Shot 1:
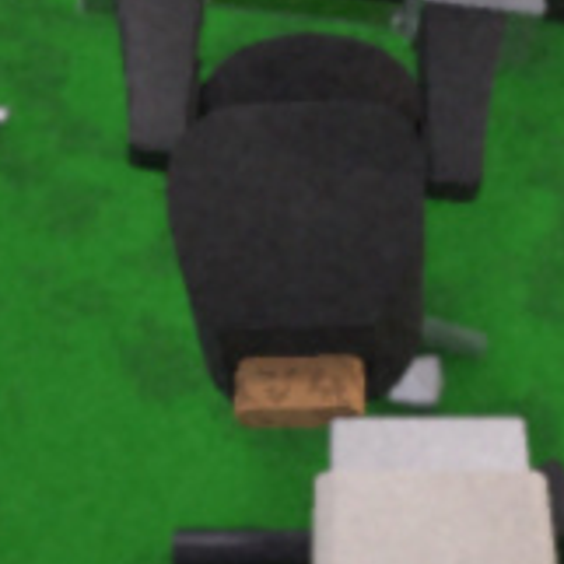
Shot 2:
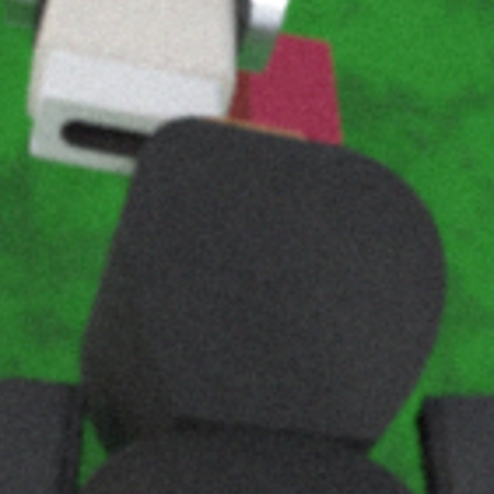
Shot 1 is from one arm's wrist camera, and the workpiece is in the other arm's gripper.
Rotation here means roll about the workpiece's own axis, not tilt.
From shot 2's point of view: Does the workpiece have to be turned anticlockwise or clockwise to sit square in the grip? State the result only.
anticlockwise

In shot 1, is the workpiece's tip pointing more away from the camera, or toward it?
toward

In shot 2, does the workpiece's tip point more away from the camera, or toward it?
away

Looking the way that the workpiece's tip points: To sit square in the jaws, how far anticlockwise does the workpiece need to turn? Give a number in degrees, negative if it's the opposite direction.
+11
